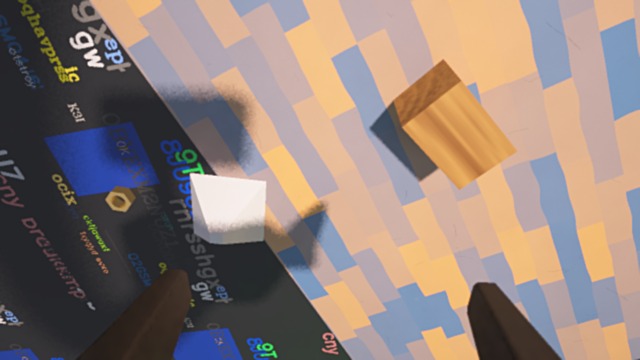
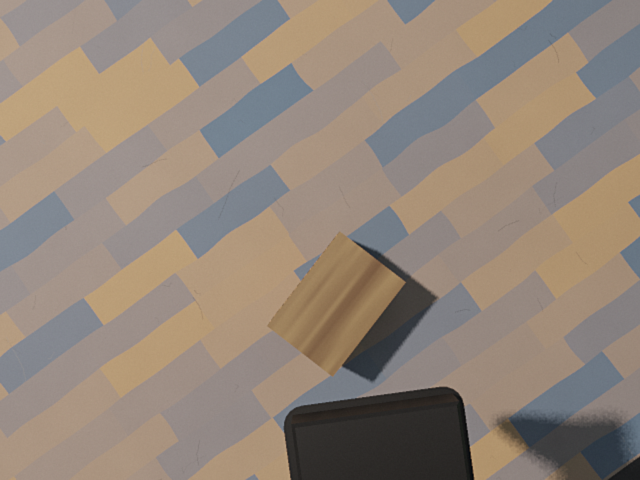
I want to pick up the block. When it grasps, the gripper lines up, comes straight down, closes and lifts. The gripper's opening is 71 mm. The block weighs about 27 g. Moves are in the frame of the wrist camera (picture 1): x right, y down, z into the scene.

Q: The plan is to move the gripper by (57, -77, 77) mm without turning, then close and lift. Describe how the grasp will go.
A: It slips out as the fingers close.

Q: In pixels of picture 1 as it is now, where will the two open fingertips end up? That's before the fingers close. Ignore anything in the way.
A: (373, 66) and (535, 70)

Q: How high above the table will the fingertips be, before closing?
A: 16 mm

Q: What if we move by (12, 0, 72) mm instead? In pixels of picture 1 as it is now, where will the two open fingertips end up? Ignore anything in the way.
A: (269, 241) and (434, 247)

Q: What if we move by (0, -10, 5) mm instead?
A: (195, 242) and (462, 252)

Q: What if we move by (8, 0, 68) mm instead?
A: (259, 243) and (428, 249)

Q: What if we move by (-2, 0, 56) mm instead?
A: (230, 247) and (412, 254)

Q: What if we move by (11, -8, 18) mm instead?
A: (246, 241) and (485, 250)

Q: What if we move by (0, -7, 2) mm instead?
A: (191, 257) and (467, 268)
